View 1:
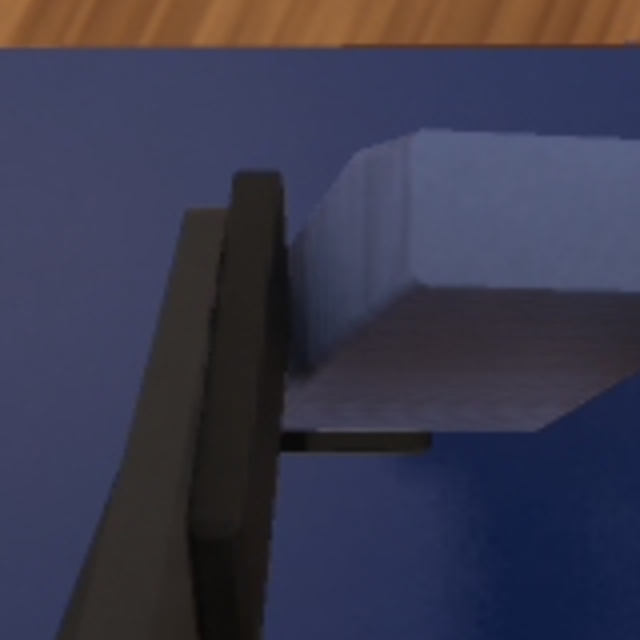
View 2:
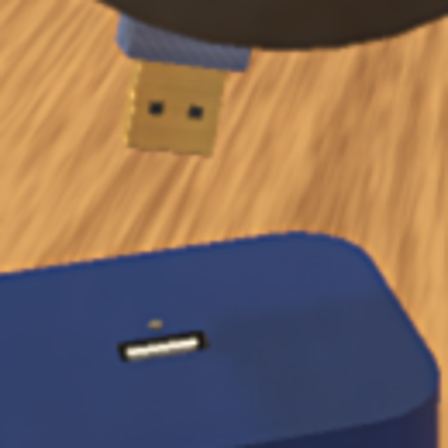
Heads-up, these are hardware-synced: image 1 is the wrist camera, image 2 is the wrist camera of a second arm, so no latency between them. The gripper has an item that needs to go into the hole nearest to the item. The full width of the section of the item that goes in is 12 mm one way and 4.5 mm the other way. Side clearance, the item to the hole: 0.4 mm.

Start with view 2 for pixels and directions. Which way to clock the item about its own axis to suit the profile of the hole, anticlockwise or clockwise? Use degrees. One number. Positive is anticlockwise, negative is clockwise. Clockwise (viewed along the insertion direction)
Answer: 0
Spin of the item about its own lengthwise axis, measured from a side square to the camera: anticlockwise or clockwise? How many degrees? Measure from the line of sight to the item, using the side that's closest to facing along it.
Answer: anticlockwise, 14 degrees
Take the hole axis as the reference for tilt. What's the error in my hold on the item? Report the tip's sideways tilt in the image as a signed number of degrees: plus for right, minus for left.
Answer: -13°
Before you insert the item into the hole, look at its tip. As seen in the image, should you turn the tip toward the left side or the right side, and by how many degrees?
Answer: The right side, 13 degrees
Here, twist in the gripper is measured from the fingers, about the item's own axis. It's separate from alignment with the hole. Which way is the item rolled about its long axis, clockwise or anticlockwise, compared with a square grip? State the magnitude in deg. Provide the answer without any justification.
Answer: anticlockwise, 1 degree
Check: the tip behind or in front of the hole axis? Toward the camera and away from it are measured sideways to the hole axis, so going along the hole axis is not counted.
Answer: behind
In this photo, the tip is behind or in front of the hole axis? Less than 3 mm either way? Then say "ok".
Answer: ok
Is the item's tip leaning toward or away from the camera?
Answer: It's leaning toward the camera.
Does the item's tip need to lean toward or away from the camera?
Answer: It needs to lean away from the camera.
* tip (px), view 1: (358, 394)
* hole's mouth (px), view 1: (347, 414)
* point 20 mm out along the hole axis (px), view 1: (329, 411)
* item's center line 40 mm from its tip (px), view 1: (532, 237)
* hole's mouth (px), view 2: (163, 345)
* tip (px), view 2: (165, 148)
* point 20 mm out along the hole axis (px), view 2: (153, 218)
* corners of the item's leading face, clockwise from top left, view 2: (118, 138), (205, 148), (213, 157), (124, 147)
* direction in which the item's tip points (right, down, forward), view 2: [-0.20, 0.95, 0.23]
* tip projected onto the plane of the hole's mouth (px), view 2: (179, 340)
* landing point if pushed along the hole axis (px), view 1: (379, 402)
